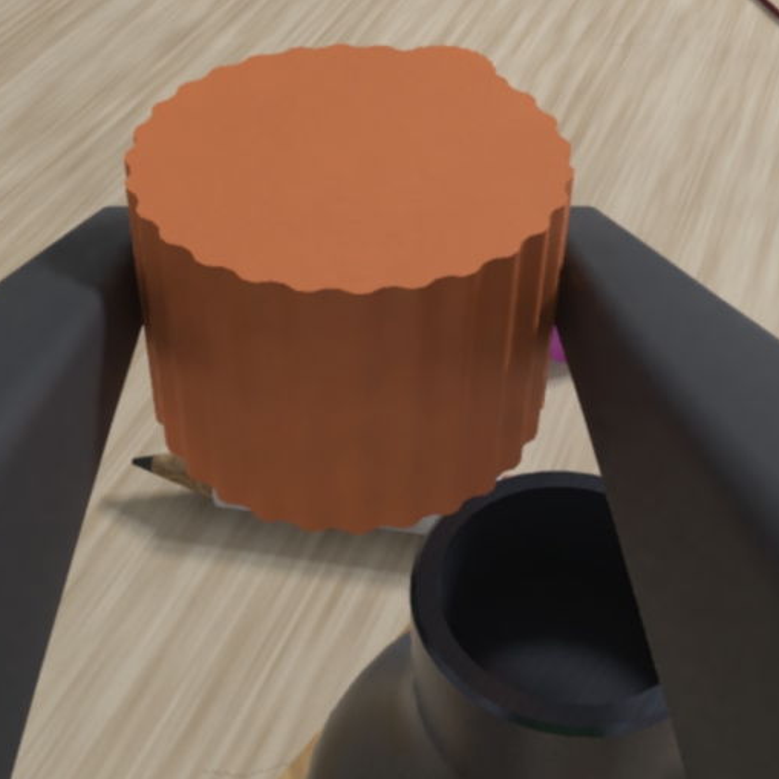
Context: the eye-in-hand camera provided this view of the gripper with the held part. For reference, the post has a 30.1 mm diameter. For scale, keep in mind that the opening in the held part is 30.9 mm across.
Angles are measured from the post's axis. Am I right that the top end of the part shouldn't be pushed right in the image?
Yes
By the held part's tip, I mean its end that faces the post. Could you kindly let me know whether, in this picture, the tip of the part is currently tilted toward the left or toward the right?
The tip is tilted toward the left.
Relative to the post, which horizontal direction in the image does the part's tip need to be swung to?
Right
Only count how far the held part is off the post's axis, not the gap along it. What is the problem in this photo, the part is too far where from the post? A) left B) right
A
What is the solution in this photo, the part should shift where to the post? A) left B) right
B
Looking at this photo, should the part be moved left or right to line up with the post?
It should be moved right.
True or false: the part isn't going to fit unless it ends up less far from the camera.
True
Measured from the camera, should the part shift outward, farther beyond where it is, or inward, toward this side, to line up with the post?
Inward
